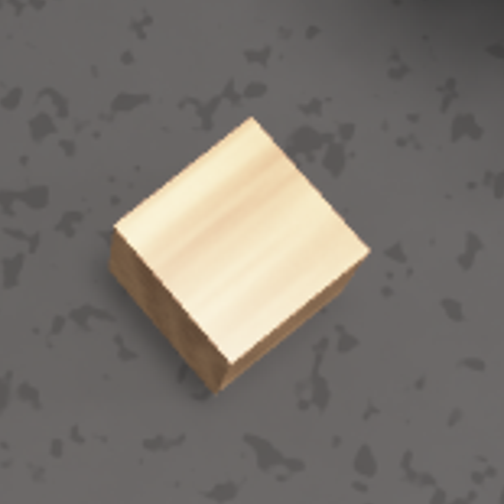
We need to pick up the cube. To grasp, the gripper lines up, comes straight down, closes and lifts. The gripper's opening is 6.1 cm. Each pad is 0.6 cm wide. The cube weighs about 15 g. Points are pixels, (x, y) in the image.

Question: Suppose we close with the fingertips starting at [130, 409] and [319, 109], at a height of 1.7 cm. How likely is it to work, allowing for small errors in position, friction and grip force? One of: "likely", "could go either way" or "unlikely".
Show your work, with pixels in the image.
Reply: Way in: clear.
The fingers overlap it by 1.2 cm from their tips.
Width at the pads: 3.1 cm
Once gripped, the pads press on it about 20° from head-on.
Weight: about 15 g
Center of mass: [232, 260], 0.2 cm horizontally from the middle of where it's gripped
The pads can hold that.
Answer: likely
